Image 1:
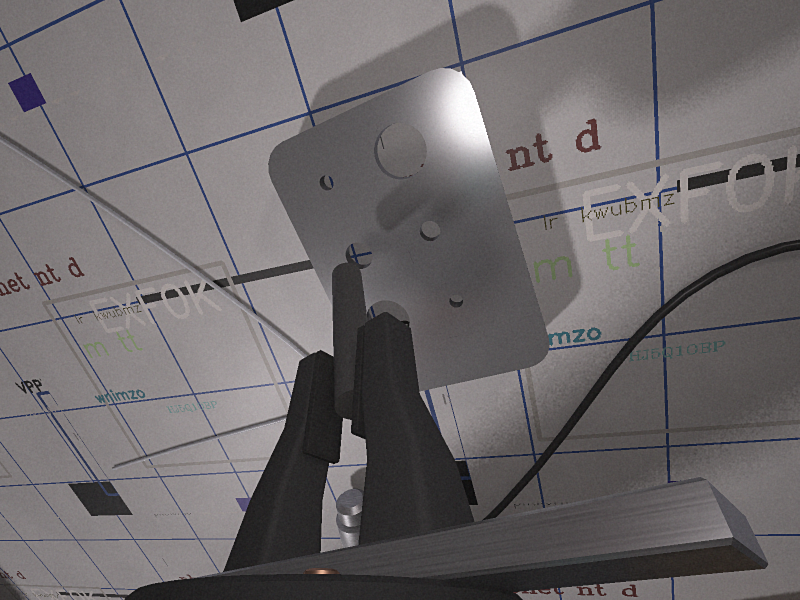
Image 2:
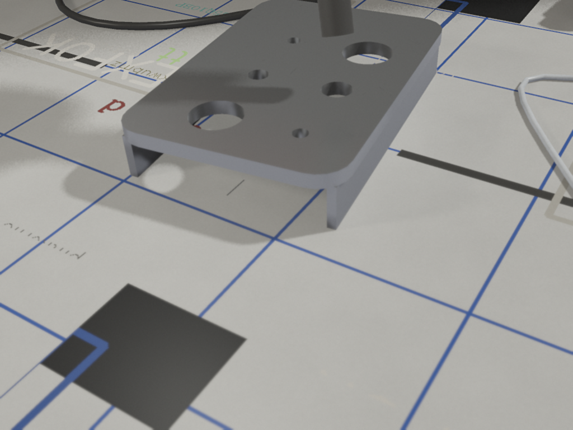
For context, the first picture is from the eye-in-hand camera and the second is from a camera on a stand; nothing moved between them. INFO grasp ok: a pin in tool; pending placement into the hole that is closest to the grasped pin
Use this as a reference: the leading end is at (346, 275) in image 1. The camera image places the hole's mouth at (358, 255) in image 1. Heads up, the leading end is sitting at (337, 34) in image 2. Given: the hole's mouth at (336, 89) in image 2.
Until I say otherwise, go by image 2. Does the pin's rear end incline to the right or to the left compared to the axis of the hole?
Left

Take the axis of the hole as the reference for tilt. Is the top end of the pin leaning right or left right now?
Left

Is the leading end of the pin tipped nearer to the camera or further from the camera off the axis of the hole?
Nearer

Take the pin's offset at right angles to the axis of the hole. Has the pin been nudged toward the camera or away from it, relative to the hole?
Away from it

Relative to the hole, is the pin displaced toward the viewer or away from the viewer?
Away from the viewer

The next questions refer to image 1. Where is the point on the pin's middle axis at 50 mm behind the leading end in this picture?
(354, 375)

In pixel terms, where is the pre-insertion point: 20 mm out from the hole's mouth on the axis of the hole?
(343, 274)

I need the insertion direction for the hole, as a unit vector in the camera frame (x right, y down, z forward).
[0.19, -0.42, 0.89]

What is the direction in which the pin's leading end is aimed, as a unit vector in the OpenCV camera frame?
[-0.13, -0.56, 0.82]

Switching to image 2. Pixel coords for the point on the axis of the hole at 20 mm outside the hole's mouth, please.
(337, 32)

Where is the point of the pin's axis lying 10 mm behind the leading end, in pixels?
(334, 1)

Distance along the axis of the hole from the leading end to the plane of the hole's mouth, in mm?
18.7 mm

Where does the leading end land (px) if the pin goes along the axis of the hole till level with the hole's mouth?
(337, 87)

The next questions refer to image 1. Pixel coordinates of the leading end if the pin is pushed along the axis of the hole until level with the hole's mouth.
(360, 258)
